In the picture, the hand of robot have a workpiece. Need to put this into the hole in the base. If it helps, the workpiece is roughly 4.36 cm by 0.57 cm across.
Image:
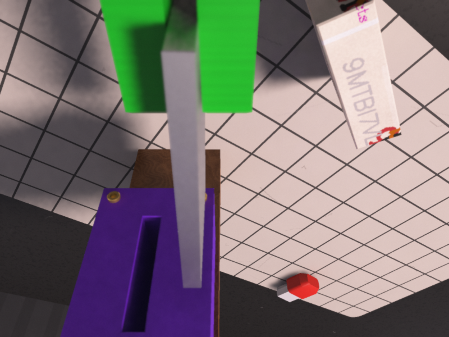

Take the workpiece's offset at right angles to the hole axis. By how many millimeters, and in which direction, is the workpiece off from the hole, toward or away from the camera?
4.8 mm away from the camera
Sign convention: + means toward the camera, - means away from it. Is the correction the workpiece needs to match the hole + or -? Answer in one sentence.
The correction is +.
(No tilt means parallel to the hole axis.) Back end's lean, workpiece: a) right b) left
a
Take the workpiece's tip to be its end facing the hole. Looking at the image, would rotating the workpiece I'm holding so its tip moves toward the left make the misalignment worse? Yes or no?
Yes
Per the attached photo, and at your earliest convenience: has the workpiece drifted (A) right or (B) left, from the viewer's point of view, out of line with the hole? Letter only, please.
A
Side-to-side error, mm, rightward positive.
20.5 mm
